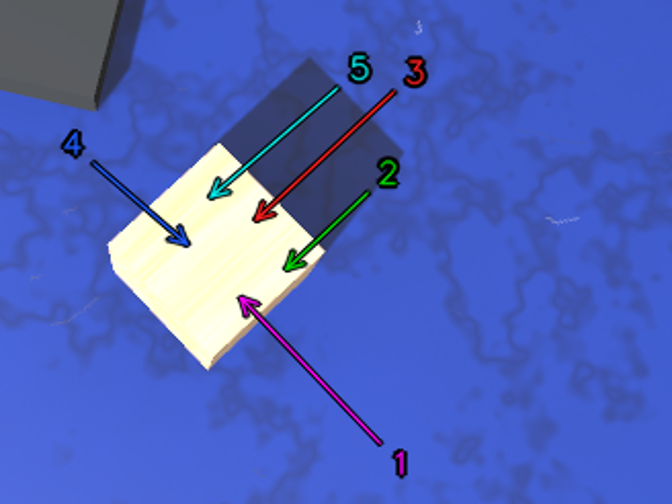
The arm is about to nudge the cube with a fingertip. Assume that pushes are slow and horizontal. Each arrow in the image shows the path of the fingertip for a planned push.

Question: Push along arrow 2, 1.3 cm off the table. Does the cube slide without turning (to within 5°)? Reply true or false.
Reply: false
